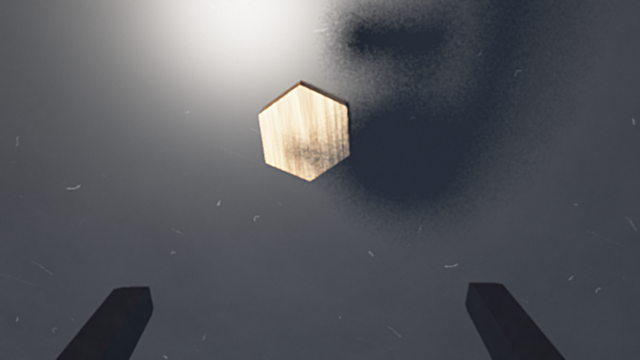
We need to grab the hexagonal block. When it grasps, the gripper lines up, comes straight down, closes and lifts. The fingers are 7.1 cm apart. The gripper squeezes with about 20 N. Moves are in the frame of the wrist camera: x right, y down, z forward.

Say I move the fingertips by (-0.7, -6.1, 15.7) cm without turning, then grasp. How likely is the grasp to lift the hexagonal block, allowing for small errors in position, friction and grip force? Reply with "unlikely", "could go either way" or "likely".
likely
